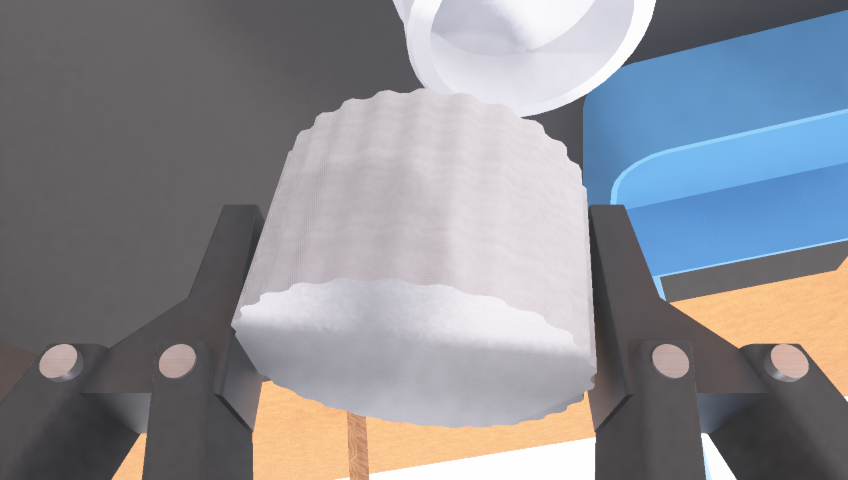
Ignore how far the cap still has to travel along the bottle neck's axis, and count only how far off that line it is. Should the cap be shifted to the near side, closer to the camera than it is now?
Yes

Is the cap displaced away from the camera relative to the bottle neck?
Yes

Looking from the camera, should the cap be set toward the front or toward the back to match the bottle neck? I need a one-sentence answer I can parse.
It should be set toward the front.

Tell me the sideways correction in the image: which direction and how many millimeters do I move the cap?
Right, 23.0 mm

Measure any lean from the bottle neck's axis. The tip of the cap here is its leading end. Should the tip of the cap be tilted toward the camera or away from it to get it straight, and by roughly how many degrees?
Toward the camera, 6°

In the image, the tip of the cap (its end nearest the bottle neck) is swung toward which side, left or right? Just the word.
right

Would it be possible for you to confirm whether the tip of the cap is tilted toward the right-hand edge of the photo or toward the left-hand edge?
It is tilted toward the right-hand edge.
